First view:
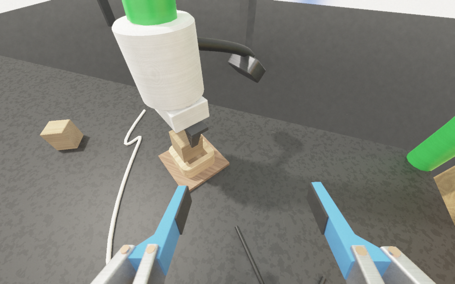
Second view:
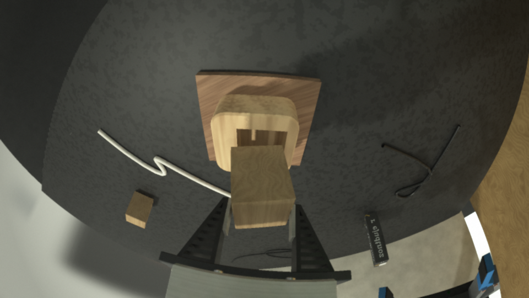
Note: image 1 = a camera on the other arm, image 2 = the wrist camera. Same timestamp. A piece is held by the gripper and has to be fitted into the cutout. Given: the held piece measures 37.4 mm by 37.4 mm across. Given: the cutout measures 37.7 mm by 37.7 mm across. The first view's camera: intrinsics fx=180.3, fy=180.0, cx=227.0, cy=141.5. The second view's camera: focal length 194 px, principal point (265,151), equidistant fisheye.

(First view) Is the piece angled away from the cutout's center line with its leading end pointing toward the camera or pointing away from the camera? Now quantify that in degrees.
Away, 7 degrees
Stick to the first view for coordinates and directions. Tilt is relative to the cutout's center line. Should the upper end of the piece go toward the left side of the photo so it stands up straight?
Yes
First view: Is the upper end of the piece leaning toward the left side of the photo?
No
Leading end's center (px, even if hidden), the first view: (188,149)
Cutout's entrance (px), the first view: (193,152)
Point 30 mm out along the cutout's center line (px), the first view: (190,141)
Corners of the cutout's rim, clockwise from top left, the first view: (178,150), (196,140), (207,153), (189,164)
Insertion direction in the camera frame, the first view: [-0.01, 0.64, 0.77]
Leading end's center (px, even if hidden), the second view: (255,162)
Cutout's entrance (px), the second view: (260,148)
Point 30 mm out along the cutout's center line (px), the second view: (259,178)
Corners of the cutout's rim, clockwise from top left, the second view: (236,128), (287,131), (281,165), (238,163)
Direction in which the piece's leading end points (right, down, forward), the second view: [-0.12, -0.70, 0.70]
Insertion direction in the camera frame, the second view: [0.01, -0.71, 0.71]
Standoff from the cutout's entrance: 8.6 mm
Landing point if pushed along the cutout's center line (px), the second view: (256,154)
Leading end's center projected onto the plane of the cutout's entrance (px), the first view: (188,152)
